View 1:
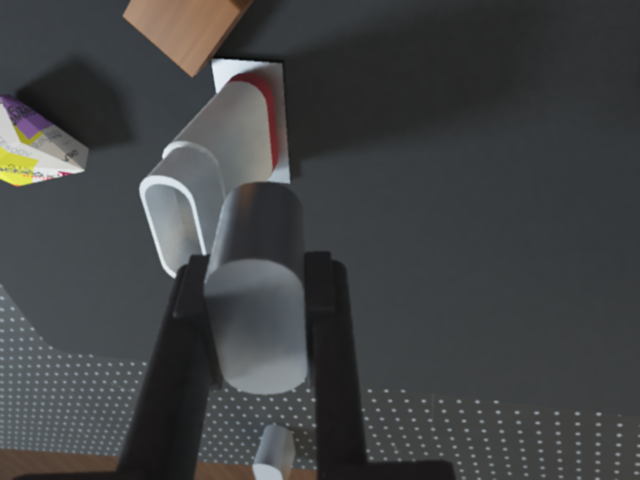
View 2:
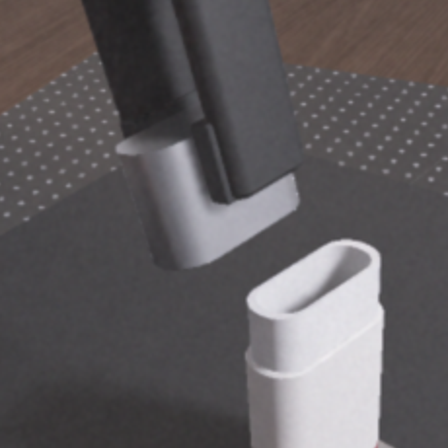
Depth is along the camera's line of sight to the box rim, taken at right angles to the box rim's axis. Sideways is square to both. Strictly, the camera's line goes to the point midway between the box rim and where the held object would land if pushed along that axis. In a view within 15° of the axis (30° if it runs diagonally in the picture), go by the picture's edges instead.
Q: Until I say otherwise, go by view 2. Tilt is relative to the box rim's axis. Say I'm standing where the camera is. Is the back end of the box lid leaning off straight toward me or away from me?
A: Away
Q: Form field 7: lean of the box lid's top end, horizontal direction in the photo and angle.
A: Left, 12°
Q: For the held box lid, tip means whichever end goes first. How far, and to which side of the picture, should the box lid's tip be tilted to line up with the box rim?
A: 12° to the left
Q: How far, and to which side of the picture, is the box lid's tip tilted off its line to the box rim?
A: 12° to the right
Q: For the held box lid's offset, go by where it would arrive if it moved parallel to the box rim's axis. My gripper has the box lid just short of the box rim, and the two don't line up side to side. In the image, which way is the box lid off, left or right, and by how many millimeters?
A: Left, 20.2 mm
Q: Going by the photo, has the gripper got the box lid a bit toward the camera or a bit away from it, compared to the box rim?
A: A bit away from the camera, 18.1 mm.
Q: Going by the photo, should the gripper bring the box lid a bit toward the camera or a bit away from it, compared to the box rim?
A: A bit toward the camera, 18.1 mm.
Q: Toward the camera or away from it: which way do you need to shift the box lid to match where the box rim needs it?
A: Toward
